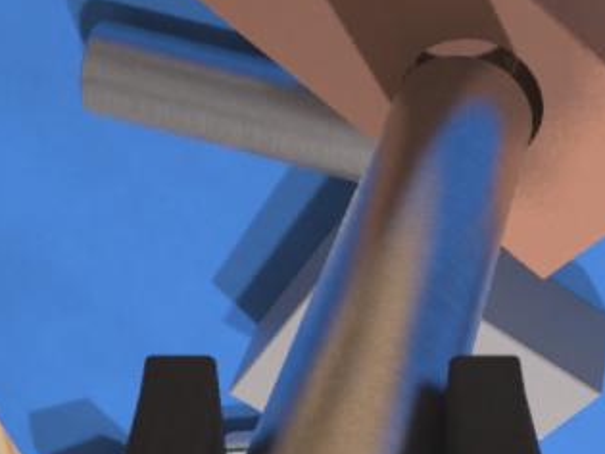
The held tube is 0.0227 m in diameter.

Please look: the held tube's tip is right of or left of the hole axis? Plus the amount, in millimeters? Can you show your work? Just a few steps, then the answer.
Tip at [461, 120], hole at [469, 106]
Gap along the axis ≈ 3.6 mm
Pushed straight in, it lands at [465, 107]
Its miss has a component of 3.9 px left
Scale that way ≈ 6.13 px/mm
Offset = 3.9 / 6.13 = 0.6 mm
Answer: 0.6 mm left
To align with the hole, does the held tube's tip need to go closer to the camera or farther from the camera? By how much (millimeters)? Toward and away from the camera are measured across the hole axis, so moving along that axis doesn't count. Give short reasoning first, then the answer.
Tip at [461, 120], hole at [469, 106]
Gap along the axis ≈ 3.6 mm
Pushed straight in, it lands at [465, 107]
Its miss has a component of 1.8 px farther from the camera
Scale that way ≈ 5.37 px/mm
Offset = 1.8 / 5.37 = 0.3 mm
Answer: 0.3 mm closer
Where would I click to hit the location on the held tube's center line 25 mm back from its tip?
[428, 216]
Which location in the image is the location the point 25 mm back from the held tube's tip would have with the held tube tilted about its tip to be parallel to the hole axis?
[430, 216]
